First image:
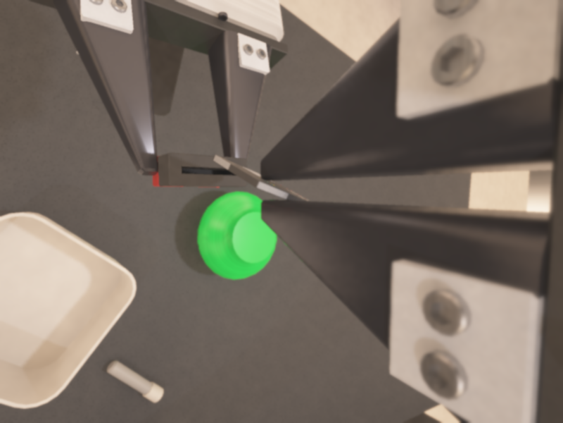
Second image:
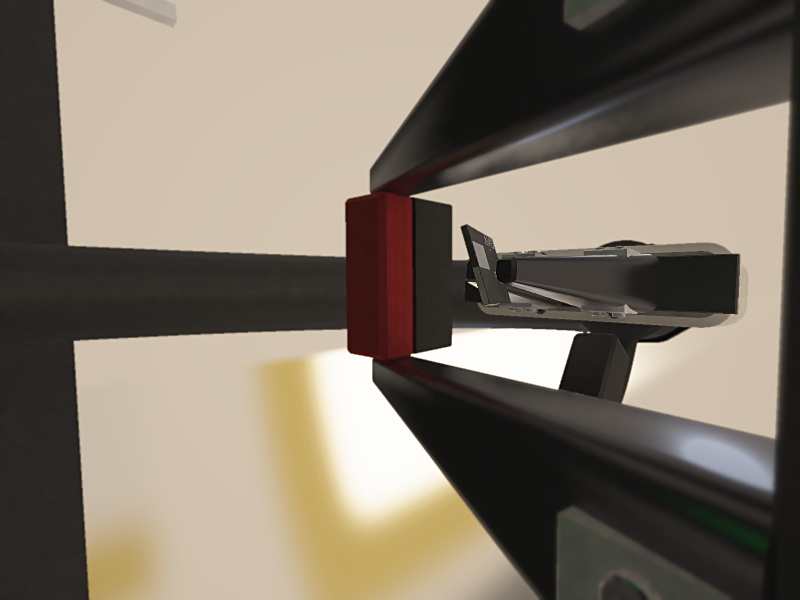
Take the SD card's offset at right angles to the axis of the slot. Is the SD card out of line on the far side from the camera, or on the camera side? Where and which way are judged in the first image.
On the far side from the camera, 3.3 mm.
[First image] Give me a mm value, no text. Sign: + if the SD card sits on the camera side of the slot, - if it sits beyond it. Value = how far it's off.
-3.3
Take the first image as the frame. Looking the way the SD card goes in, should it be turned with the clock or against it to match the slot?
Against it
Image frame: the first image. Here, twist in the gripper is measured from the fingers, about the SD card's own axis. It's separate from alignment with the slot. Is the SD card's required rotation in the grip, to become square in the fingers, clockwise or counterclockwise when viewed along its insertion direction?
Counterclockwise
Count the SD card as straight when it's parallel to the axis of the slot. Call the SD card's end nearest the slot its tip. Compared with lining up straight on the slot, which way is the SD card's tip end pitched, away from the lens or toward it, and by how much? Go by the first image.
Away from the lens, 6°
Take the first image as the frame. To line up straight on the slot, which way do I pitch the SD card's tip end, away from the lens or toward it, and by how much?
Toward the lens, 6°
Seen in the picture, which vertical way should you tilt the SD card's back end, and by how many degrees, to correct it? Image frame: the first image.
Up, 17°
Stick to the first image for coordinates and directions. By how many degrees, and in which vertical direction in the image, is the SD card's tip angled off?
17° up
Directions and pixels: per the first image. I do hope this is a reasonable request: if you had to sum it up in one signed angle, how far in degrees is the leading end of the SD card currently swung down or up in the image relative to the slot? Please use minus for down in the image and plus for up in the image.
+17°
